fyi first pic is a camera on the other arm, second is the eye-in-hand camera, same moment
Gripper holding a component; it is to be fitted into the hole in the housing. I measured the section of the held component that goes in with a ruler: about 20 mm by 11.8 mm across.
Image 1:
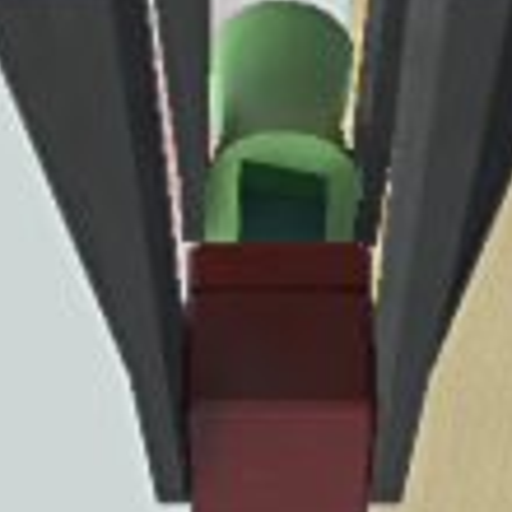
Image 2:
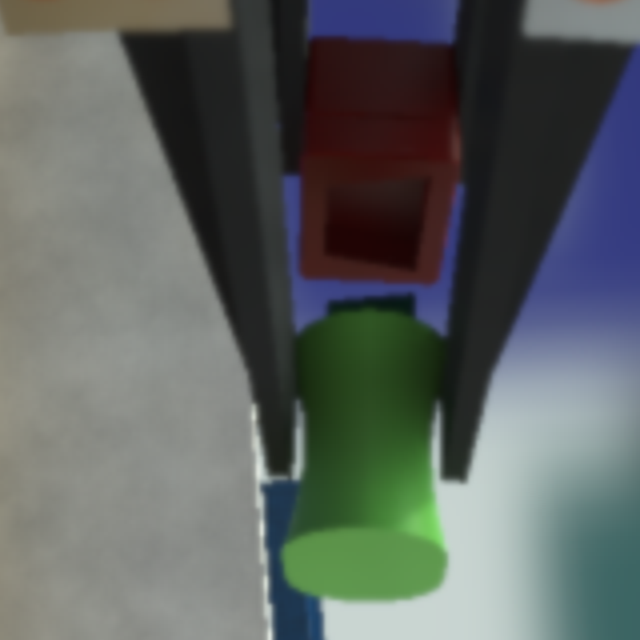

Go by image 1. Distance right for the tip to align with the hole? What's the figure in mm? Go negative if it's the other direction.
0
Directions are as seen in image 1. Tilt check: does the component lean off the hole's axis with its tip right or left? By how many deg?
0°
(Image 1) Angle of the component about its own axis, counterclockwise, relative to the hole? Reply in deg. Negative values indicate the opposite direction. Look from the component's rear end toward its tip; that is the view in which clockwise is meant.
3
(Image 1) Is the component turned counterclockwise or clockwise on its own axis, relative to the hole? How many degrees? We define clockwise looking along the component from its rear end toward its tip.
Counterclockwise, 3°
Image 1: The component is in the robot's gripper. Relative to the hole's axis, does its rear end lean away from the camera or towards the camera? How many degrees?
Away, 3°
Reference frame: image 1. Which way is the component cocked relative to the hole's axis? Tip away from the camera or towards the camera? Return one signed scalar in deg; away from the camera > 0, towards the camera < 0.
-3
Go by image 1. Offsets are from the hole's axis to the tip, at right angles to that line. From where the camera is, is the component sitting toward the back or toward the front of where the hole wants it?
back
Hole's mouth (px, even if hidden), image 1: (279, 320)
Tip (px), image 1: (280, 244)
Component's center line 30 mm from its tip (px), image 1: (280, 102)
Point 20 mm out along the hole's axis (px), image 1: (279, 205)
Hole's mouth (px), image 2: (374, 224)
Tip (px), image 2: (370, 326)
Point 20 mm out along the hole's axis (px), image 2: (372, 339)
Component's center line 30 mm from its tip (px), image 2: (366, 525)
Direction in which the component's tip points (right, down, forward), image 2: [0.02, -0.95, 0.30]
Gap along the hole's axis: 16 mm
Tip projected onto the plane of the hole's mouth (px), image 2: (372, 237)
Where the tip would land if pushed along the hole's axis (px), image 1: (280, 336)
